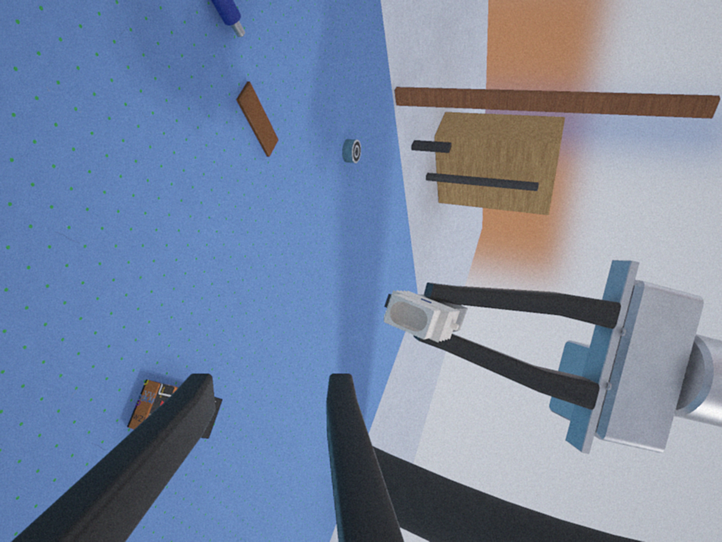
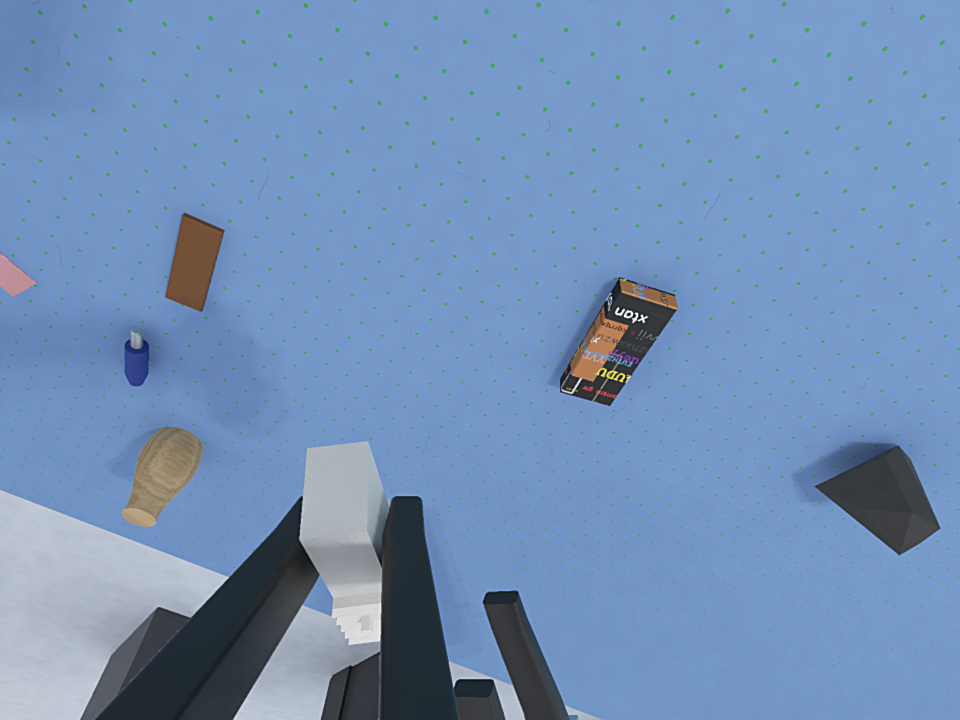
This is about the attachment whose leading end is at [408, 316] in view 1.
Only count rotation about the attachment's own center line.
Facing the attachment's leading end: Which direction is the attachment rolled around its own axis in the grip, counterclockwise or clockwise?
clockwise
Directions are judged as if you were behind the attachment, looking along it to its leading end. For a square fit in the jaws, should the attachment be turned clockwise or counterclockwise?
clockwise
